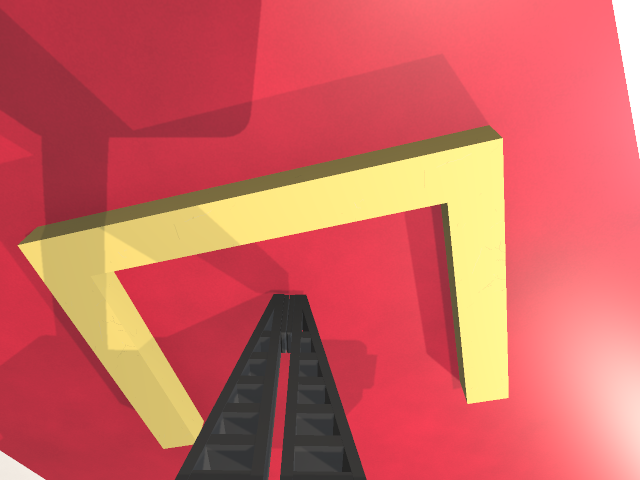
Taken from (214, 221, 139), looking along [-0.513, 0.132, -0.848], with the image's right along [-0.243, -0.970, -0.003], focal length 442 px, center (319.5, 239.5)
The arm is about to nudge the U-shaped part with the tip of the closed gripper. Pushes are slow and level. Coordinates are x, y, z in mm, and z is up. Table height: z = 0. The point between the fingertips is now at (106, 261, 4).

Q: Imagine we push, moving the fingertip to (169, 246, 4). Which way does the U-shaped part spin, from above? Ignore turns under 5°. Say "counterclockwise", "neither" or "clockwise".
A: neither
